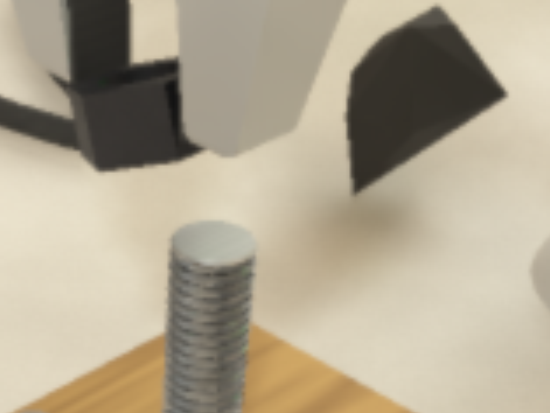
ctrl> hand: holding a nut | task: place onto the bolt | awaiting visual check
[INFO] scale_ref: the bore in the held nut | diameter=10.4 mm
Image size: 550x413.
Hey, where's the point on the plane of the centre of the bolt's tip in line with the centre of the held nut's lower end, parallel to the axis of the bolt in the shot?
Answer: [156, 209]

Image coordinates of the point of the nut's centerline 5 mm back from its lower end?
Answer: [150, 104]

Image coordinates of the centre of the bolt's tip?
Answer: [213, 240]

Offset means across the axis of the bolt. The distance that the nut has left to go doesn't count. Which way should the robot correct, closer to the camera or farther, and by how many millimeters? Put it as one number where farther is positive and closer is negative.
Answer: -6.3 mm

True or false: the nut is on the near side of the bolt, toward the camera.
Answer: False

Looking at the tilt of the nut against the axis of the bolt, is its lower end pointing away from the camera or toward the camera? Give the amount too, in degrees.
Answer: toward, 13.5°

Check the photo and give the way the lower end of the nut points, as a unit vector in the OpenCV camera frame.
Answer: [0.22, 0.91, 0.35]

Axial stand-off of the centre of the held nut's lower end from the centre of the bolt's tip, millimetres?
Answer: 7.7 mm

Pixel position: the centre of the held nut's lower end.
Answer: [158, 148]

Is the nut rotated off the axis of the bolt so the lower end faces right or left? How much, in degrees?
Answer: right, 13.5°

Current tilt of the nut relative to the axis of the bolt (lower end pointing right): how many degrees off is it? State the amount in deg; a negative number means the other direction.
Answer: +13.5
